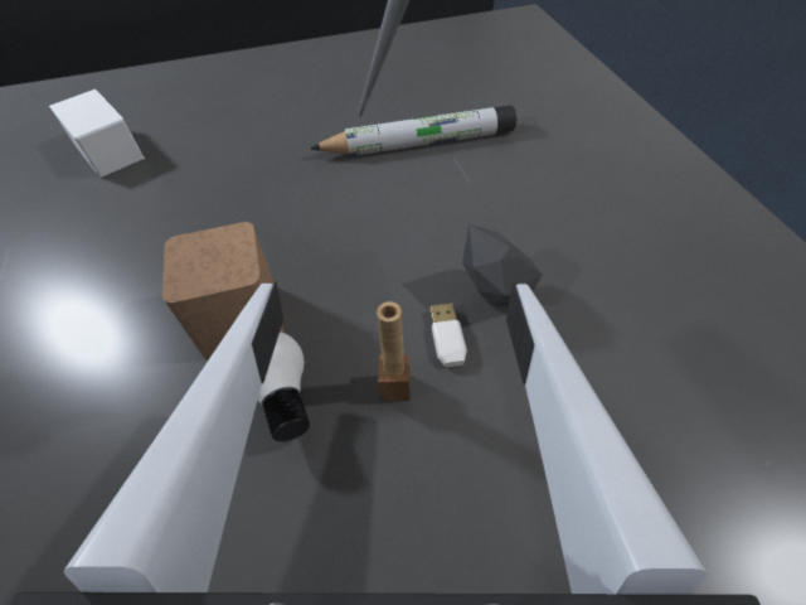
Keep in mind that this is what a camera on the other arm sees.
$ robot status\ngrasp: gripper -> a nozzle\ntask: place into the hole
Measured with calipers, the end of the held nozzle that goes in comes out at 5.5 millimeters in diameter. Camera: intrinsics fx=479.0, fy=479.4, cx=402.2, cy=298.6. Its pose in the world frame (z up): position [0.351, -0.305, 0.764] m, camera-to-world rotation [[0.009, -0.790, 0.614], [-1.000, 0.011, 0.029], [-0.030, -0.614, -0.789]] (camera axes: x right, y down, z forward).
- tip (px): (359,115)
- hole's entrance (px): (389,311)
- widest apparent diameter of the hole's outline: 16 px
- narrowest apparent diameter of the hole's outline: 12 px
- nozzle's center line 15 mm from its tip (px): (380,55)
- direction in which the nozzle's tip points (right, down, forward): [-0.36, 0.64, 0.68]
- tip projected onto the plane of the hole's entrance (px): (381,312)
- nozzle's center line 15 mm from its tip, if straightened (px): (352,53)

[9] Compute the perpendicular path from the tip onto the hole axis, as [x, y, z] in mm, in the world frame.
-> [0.3, -3.0, 0.0]

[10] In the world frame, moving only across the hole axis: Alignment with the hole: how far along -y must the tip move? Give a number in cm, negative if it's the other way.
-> 0.3

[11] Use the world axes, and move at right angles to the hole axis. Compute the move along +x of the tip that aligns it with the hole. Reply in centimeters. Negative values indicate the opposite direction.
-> 0.0

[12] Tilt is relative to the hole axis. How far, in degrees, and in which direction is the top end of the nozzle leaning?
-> 23° to the right

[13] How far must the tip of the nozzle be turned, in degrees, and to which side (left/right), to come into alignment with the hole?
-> 23 degrees, right

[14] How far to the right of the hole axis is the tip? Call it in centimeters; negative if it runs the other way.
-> -0.3

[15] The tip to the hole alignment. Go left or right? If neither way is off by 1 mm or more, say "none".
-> right

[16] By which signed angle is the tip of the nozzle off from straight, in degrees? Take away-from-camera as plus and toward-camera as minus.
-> -3°

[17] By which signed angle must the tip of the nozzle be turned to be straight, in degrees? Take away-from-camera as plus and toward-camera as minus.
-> +3°
